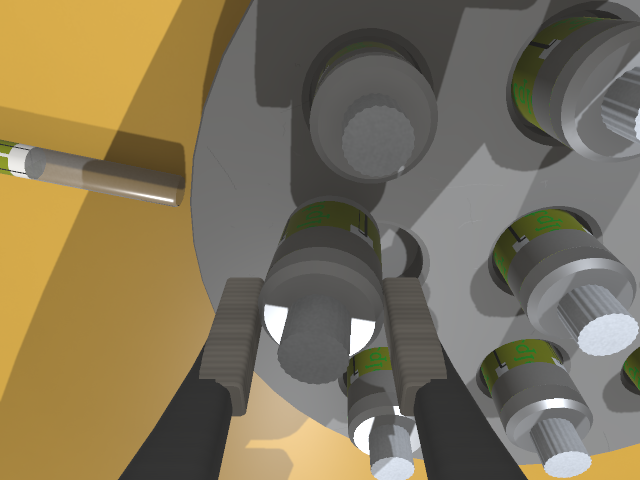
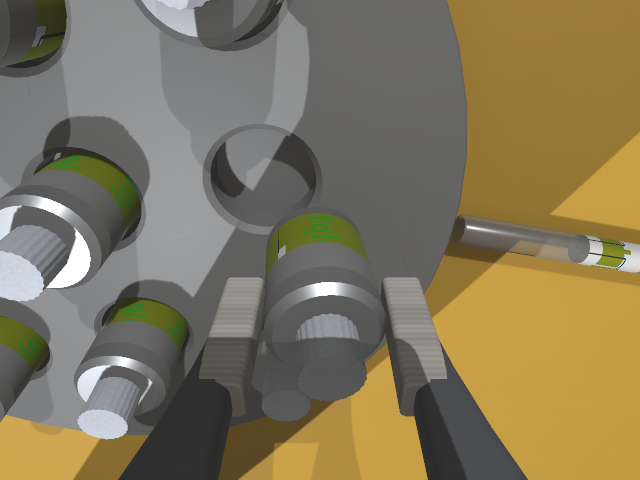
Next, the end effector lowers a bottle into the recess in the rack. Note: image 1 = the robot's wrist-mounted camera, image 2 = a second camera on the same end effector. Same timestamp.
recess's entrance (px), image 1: (376, 267)
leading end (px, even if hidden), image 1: (332, 236)
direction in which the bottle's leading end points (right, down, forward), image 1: [0.09, -0.48, 0.87]
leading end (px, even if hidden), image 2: (313, 245)
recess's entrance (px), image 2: (263, 183)
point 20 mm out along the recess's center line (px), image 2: (256, 213)
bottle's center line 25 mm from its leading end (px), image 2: (321, 297)
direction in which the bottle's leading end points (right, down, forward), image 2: [-0.09, -0.53, 0.84]
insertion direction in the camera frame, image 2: [-0.03, -0.52, 0.85]
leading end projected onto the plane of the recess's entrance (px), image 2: (313, 230)
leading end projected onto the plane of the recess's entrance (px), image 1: (332, 223)
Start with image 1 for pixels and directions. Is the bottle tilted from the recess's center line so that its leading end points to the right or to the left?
right
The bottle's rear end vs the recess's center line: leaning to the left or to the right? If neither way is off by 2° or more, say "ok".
left
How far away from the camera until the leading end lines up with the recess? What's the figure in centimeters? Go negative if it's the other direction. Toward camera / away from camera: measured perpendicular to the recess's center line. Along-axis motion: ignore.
+1.86
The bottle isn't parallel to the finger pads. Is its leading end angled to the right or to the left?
right
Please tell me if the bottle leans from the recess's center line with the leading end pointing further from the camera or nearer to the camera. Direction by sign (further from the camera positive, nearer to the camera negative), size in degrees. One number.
+1
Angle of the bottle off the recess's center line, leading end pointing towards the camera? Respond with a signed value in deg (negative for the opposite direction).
-1
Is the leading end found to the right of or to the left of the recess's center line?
left
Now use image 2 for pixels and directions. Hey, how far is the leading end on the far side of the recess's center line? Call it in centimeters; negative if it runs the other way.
+1.54
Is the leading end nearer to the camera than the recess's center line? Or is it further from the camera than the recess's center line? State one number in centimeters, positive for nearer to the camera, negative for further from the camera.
-1.54
